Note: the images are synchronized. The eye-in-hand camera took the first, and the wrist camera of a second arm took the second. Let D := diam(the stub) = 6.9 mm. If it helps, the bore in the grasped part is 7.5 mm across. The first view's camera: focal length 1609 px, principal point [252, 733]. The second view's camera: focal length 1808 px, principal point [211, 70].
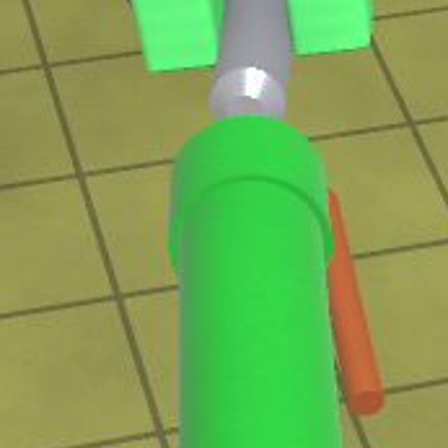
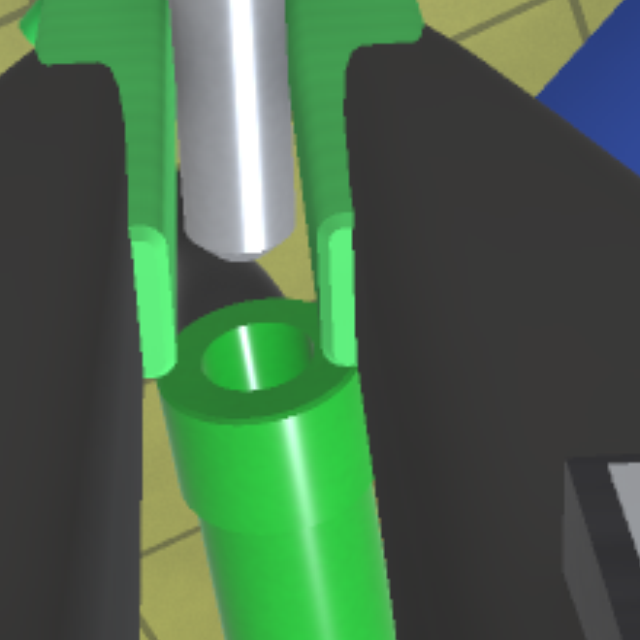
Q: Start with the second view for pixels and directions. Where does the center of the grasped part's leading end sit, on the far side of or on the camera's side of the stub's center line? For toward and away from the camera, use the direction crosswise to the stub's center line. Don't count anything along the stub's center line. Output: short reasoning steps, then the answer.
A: The second view: leading end at [257, 355], stub at [241, 246]
The first view: leading end at [247, 185], stub at [246, 113]
Let g be the gap along the axis, d the offset away from the second view's camera, and s the offset to the right in the second view
s ≈ 0.6 mm
In the second view it looks 7.2 mm out along the axis: 0.84 g - 0.53 d = 7.2
In the first view it looks 5.8 mm out along the axis: 0.54 g + 0.81 d - 0.24 s = 5.8
Solving: g = 9.3 mm, d = 1.1 mm
Answer: Far side
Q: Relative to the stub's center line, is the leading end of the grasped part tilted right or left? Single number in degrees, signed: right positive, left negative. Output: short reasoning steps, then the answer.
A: Leading end at [257, 355]
20 mm back along its center line: [301, 587]
If it were straight, that would be at [271, 588]
The difference has a component of 30.5 px right
At about 14.2 px/mm, that's 30.5 / 14.2 = 2.1 mm
Its back end leans asin(2.1 / 20) = 6° that way, so its leading end points left
Answer: -6
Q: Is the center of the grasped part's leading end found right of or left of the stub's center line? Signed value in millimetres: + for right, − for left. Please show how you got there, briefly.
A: Leading end at [257, 355], stub at [241, 246]
Gap along the axis ≈ 9.3 mm
Pushed straight on, it lands at [250, 235]
Its miss has a component of 10.0 px right
Scale that way ≈ 15.89 px/mm
Offset = 10.0 / 15.89 = 0.6 mm
Answer: 0.6
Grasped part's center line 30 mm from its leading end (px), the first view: [258, 412]
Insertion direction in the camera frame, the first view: [0.07, -0.80, 0.60]
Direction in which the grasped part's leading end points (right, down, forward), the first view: [-0.03, -0.78, 0.62]
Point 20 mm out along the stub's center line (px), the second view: [256, 496]
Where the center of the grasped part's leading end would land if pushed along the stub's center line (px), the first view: [255, 124]
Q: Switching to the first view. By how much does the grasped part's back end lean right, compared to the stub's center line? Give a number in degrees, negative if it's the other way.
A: 6
